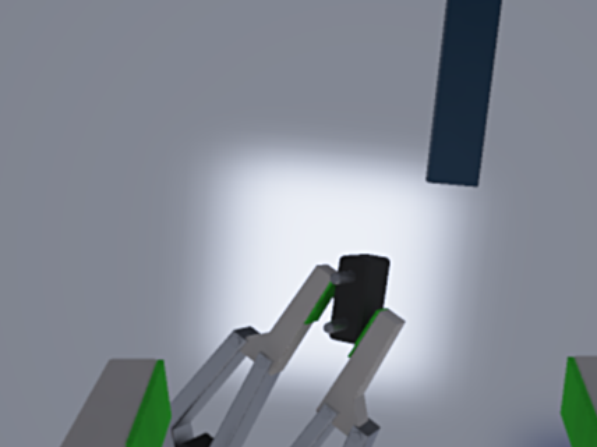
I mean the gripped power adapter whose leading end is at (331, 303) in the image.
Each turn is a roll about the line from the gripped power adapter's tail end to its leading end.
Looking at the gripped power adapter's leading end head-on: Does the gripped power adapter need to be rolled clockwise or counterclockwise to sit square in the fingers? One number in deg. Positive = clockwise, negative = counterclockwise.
25
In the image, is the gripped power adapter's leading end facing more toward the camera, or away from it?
Toward
